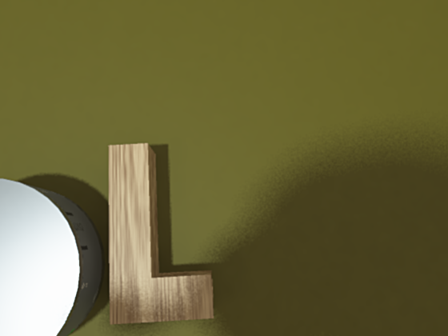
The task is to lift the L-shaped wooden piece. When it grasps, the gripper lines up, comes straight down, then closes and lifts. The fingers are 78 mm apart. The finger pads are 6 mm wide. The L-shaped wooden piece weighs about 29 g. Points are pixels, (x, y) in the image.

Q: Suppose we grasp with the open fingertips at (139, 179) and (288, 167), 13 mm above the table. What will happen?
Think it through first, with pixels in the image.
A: Way in: a finger hits the L-shaped wooden piece at (132, 171).
Answer: A finger hits the L-shaped wooden piece on the way in.
